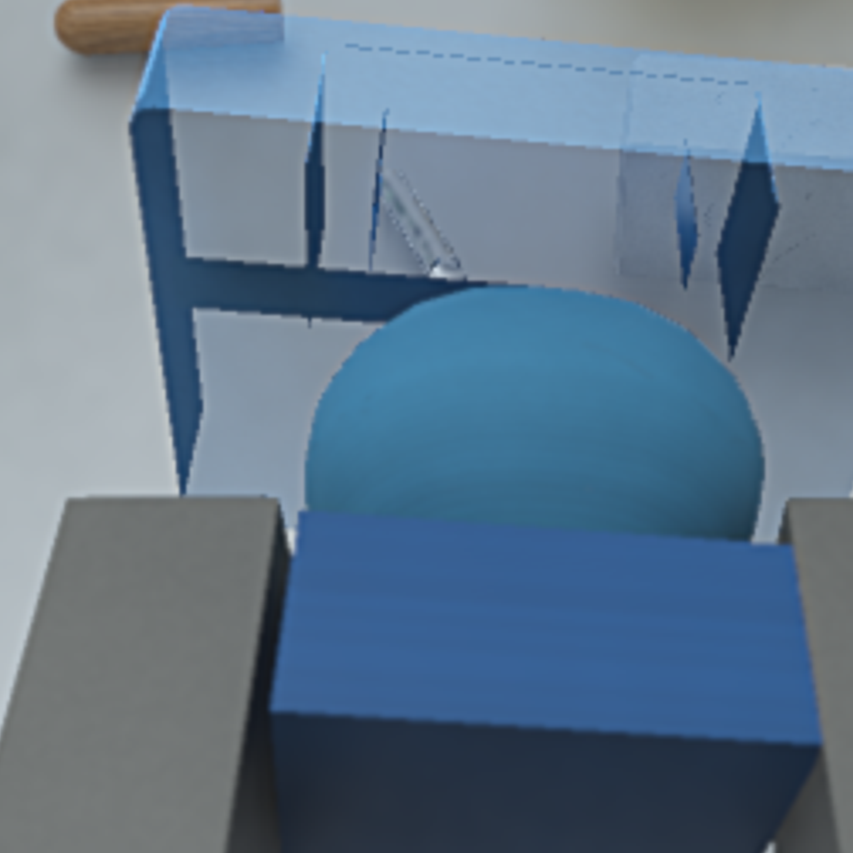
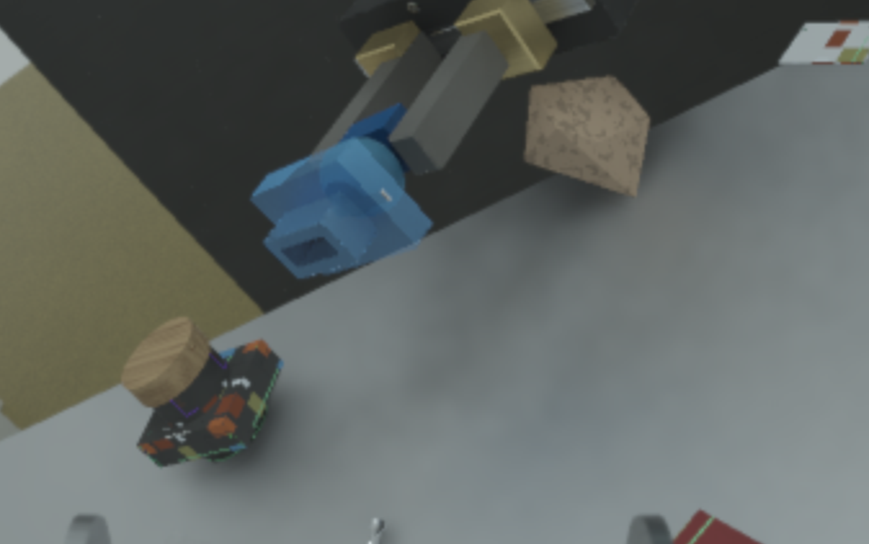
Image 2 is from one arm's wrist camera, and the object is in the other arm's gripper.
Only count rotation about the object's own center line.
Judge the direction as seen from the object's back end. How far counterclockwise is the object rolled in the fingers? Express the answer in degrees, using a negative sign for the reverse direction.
-6
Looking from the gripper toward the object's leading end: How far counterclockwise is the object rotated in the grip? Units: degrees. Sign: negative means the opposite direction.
-6
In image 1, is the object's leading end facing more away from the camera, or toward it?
away
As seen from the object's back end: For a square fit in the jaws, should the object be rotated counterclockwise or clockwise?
counterclockwise
